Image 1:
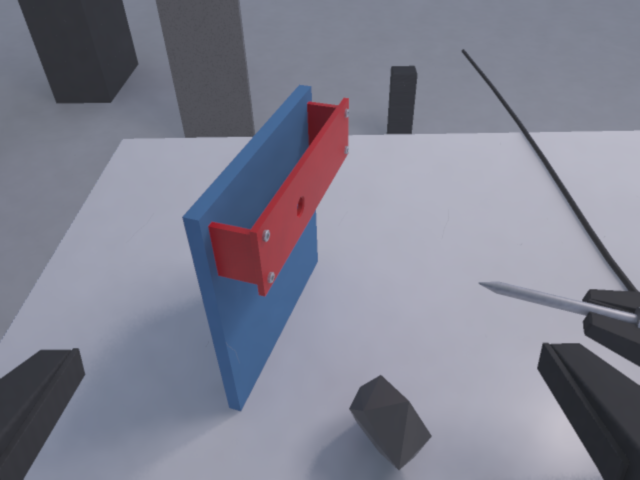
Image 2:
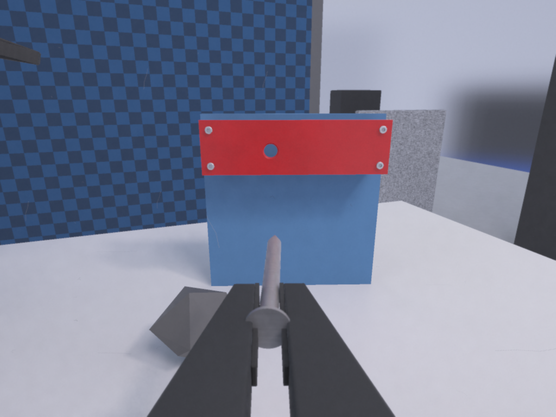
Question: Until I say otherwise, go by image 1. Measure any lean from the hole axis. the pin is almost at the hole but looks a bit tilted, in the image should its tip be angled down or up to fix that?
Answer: its tip should be angled down.
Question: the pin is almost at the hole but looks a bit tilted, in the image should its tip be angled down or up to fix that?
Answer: its tip should be angled down.
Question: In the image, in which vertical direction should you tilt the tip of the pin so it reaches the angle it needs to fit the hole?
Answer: Down
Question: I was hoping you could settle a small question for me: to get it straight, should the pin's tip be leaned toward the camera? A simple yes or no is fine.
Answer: Yes
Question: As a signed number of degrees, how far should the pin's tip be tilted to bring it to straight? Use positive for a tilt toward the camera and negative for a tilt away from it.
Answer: +1.8°
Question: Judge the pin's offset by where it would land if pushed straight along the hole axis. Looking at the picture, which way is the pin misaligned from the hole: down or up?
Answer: Down
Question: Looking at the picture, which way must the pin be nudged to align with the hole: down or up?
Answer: Up
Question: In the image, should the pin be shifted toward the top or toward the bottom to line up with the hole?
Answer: Toward the top
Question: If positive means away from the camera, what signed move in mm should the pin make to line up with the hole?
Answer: -16 mm
